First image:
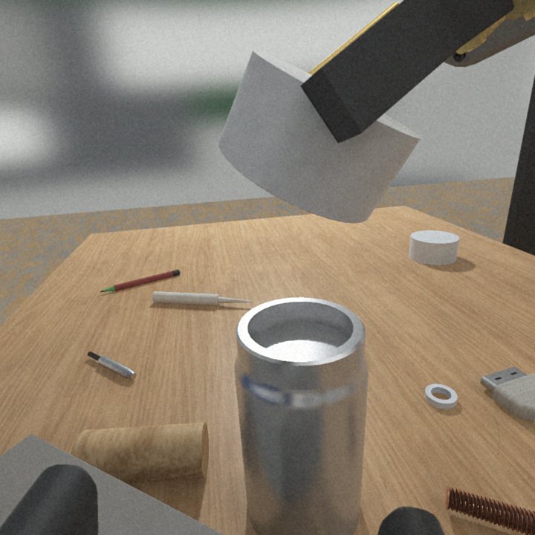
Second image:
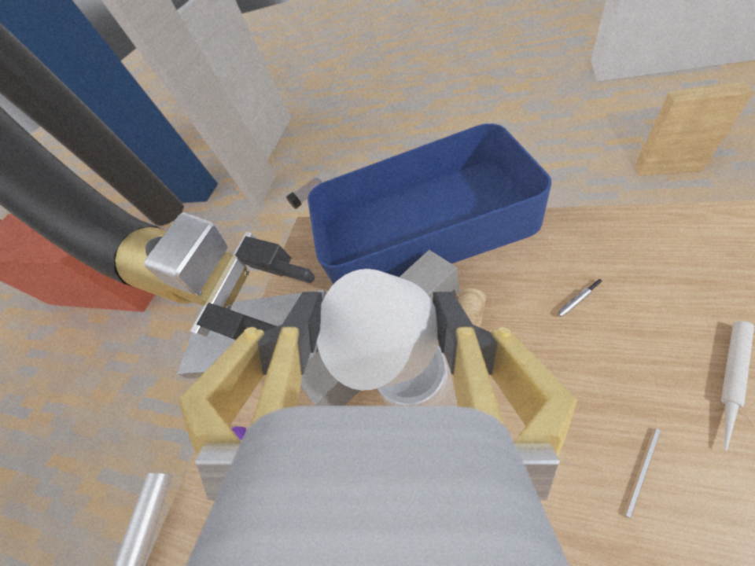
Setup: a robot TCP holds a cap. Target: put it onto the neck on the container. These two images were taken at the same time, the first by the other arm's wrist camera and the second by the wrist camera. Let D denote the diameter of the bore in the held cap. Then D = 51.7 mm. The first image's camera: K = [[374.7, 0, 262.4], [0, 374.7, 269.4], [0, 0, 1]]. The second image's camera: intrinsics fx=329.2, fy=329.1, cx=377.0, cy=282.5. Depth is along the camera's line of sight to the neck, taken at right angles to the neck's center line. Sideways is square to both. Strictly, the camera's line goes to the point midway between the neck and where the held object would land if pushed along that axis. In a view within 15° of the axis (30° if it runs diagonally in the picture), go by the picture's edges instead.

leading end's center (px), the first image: (296, 176)
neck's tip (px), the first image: (299, 324)
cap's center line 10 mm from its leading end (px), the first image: (310, 148)
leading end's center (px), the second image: (390, 329)
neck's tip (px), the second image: (408, 366)
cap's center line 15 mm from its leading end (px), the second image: (375, 328)
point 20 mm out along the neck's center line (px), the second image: (402, 355)
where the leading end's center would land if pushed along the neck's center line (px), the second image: (408, 366)
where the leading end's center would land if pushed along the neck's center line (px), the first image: (299, 324)
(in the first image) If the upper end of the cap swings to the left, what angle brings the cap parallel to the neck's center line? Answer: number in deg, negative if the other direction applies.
28
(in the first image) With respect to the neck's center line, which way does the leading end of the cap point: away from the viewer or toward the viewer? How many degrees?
10° away
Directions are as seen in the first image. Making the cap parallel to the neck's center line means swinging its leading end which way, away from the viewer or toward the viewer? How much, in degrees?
10° toward
